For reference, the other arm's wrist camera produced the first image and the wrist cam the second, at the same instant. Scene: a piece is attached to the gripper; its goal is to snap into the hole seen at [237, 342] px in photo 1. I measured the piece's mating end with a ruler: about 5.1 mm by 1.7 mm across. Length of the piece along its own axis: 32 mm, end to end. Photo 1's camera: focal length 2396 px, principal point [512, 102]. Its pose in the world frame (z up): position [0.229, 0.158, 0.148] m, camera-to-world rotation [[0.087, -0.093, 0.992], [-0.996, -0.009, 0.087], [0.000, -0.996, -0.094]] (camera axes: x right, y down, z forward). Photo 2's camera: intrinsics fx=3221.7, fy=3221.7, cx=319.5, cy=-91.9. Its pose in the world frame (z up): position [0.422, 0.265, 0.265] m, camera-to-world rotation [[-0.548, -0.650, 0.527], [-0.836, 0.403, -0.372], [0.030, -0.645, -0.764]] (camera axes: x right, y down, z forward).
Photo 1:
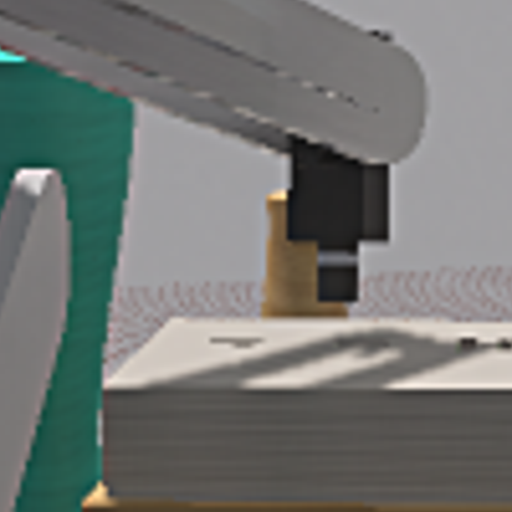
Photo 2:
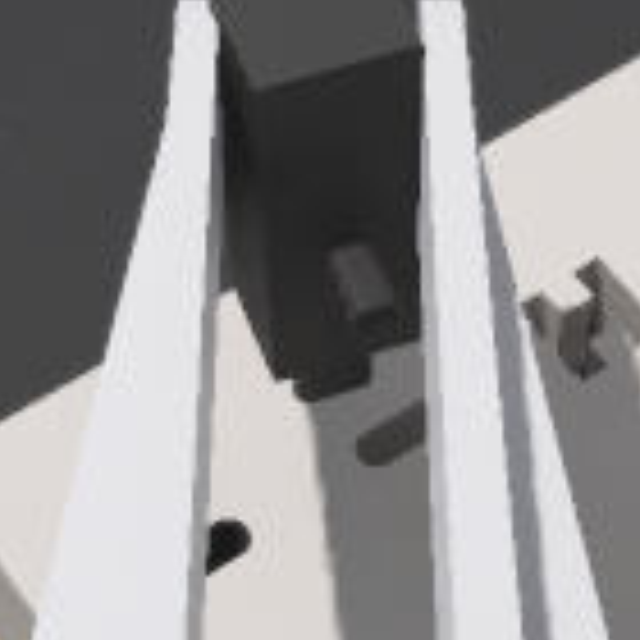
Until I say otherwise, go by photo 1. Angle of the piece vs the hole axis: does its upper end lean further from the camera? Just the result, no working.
yes

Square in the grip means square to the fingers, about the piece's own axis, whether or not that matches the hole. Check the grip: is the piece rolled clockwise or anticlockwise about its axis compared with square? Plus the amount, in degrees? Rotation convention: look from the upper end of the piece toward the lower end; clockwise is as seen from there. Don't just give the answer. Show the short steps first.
Across its lower end, its midline runs from [317, 301] to [356, 303]
Square in the fingers, that would run from [321, 301] to [352, 303]
So it's rolled about 19° anticlockwise
Final answer: 19° anticlockwise

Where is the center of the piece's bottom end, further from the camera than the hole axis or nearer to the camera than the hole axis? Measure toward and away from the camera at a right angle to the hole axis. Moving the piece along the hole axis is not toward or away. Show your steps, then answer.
Photo 1: lower end at [336, 302], hole at [237, 342]
Photo 2: lower end at [333, 385], hole at [205, 552]
Let g be the gap along the axis, d the offset away from photo 1's camera, and s the offset to the right in photo 1
s ≈ 11.7 mm
In photo 1 it looks 4.4 mm out along the axis: 0.98 g + 0.19 d = 4.4
In photo 2 it looks 7.7 mm across the axis (right is positive): -0.68 d + 0.74 s = 7.7
Solving: g = 4.2 mm, d = 1.4 mm
Final answer: further

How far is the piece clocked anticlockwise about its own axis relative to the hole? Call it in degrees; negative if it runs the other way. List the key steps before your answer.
Across its lower end, its midline runs from [317, 301] to [356, 303]
Matched to the hole, that would run from [315, 302] to [358, 302]
So it's rolled about 16° clockwise
Final answer: -16

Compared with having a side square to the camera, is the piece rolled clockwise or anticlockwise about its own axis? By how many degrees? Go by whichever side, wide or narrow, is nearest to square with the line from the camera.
Can't tell exactly from this view: probably between 43° clockwise and 13° anticlockwise. I'd look again from closer, or from another side.
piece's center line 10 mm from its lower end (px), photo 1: [338, 217]
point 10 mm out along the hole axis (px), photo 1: [236, 257]
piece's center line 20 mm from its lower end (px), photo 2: [322, 164]
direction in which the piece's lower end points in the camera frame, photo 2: [0.03, 0.72, 0.69]
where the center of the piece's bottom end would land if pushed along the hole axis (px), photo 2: [330, 421]
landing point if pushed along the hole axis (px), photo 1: [337, 337]
